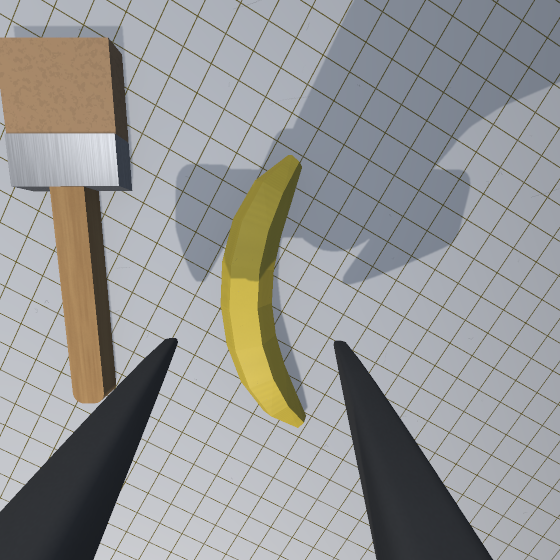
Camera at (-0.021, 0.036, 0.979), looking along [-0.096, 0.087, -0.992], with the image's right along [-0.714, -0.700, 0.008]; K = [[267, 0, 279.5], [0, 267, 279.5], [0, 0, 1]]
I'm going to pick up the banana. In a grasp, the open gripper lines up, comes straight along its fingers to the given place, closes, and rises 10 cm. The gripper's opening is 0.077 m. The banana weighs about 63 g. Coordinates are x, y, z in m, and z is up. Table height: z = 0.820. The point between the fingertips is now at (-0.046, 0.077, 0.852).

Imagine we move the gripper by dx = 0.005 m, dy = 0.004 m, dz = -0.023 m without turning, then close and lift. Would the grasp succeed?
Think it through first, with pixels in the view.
Open fingertips: (180, 325) and (314, 327)
Their height above the table: 0.009 m
Way in: clear.
The fingers overlap it by 0.018 m from their tips.
Width at the pads: 0.028 m
Once gripped, the pads press on it about 5° from head-on.
Weight: about 63 g
Center of mass: (258, 302)
The pads can hold that.
Answer: Yes.
